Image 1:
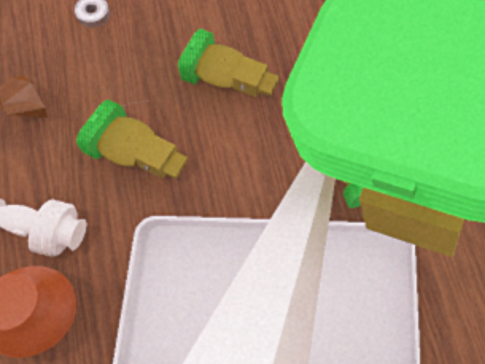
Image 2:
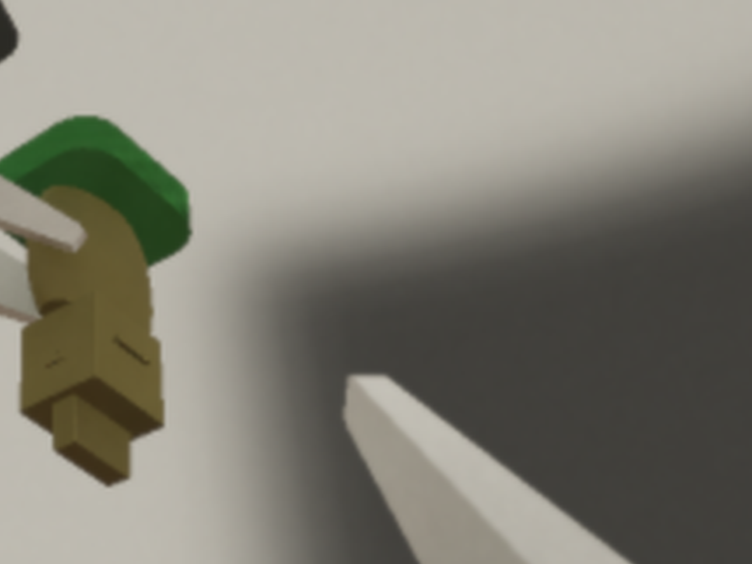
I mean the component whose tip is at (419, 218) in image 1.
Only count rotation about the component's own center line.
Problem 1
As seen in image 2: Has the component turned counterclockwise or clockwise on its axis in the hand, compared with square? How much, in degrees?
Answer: counterclockwise, 19°

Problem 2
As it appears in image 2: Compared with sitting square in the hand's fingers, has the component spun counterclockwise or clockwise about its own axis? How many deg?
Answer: counterclockwise, 19°

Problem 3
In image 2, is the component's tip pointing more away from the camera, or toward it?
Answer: toward
